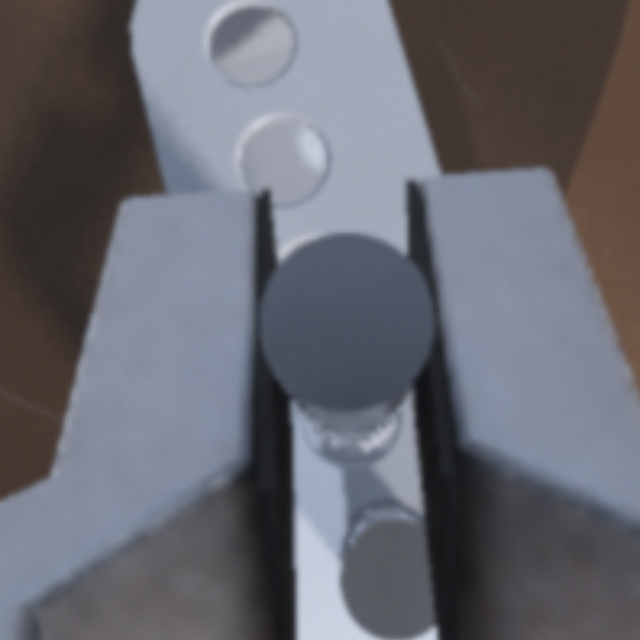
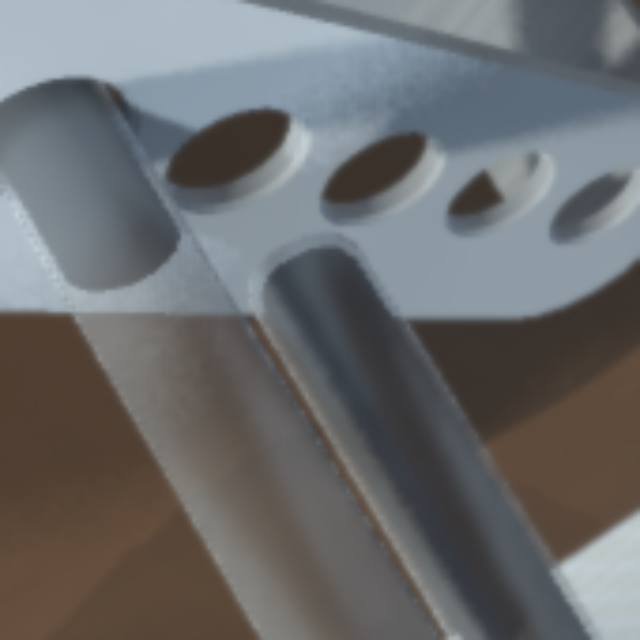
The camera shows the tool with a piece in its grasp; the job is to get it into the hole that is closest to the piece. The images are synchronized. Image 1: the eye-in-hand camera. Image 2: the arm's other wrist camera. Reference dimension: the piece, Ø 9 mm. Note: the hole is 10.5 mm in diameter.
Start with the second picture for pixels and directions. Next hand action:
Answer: It's lined up and straight, so push it straight in.
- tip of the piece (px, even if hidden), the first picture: (352, 409)
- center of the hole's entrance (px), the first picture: (351, 415)
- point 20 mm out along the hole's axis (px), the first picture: (349, 405)
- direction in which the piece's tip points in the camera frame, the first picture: [-0.02, 0.35, 0.94]
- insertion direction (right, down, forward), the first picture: [-0.02, 0.34, 0.94]
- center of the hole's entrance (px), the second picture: (238, 162)
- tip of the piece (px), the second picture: (300, 268)
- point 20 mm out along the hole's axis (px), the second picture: (371, 378)
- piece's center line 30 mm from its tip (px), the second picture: (508, 609)
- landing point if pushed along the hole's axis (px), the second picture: (237, 164)
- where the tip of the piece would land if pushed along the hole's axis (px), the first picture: (353, 414)
